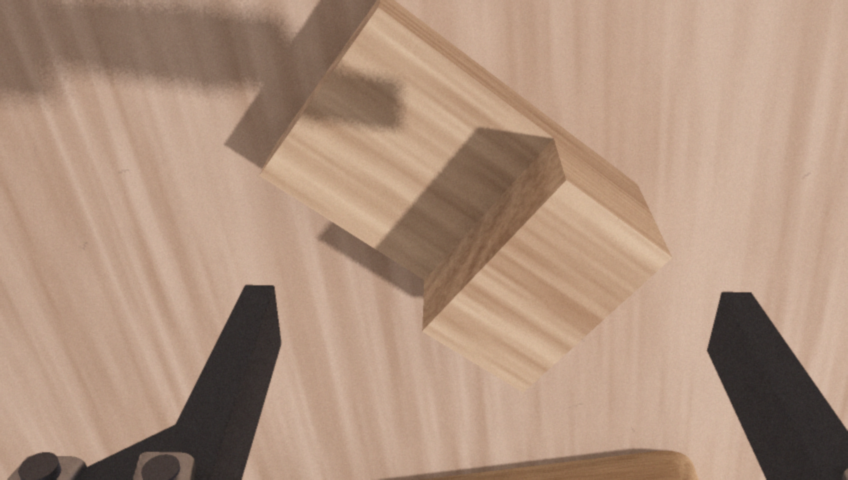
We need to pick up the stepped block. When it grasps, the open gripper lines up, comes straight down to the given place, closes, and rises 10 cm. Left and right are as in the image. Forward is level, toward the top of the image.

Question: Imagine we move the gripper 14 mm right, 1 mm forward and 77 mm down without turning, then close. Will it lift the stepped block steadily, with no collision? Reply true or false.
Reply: false
